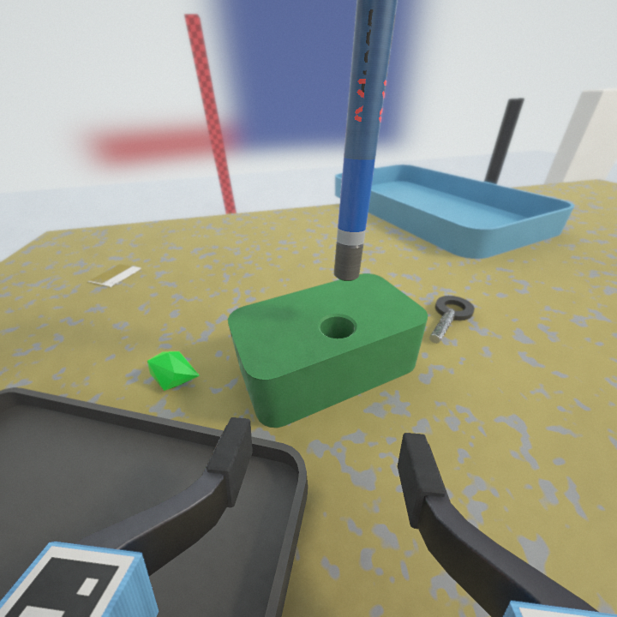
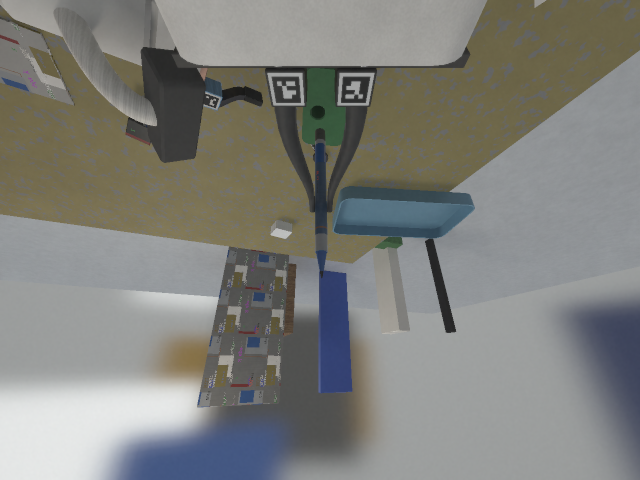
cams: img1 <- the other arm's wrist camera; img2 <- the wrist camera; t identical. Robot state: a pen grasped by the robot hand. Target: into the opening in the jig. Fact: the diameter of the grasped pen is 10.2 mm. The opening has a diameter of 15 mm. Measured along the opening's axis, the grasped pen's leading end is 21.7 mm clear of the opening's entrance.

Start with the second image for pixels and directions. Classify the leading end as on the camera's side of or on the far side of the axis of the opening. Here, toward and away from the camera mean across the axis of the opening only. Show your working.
The second image: leading end at (320, 131), opening at (318, 112)
The first image: leading end at (346, 276), opening at (337, 325)
Let g be the gap along the axis, d the offset away from the second image's camera, and s the offset to the right in the second image
s ≈ 2.3 mm
In the second image it looks 16.8 mm out along the axis: 0.58 g + 0.82 d - 0.01 s = 16.8
In the first image it looks 3.1 mm across the axis (right is positive): 0.82 d - 0.57 s = 3.1
Solving: g = 21.4 mm, d = 5.4 mm
Final answer: far side
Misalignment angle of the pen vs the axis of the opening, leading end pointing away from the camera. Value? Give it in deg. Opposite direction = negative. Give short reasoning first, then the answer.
If it were straight, the pen would be seen about 39° from end-on
It's seen about 44° from end-on
Its tail end leans 44 - 39 = 5° away from the camera, so its leading end points towards the camera
Final answer: -5
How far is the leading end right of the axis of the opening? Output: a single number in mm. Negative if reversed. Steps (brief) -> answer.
Leading end at (320, 131), opening at (318, 112)
Gap along the axis ≈ 21.7 mm
Pushed straight in, it lands at (320, 117)
Its miss has a component of 2.2 px right
Scale that way ≈ 0.96 px/mm
Offset = 2.2 / 0.96 = 2.3 mm
Final answer: 2.3
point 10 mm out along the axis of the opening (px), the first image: (337, 306)
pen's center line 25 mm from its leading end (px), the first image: (353, 213)
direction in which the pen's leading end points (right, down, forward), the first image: [-0.03, 0.83, 0.55]
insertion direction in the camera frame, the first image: [0.04, 0.80, 0.59]
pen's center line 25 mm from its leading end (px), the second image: (320, 150)
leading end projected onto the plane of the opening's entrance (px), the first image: (344, 318)
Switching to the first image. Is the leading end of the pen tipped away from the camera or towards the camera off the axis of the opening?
towards
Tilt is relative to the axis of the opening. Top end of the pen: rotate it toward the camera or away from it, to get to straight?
Toward
